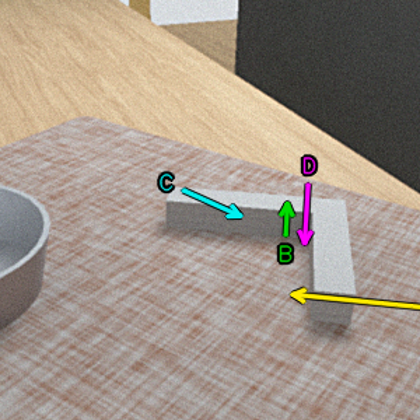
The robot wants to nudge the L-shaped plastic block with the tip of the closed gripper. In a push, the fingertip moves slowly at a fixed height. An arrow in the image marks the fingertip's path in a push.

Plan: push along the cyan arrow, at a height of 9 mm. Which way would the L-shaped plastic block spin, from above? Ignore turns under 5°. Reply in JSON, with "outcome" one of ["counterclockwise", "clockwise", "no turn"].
{"outcome": "counterclockwise"}
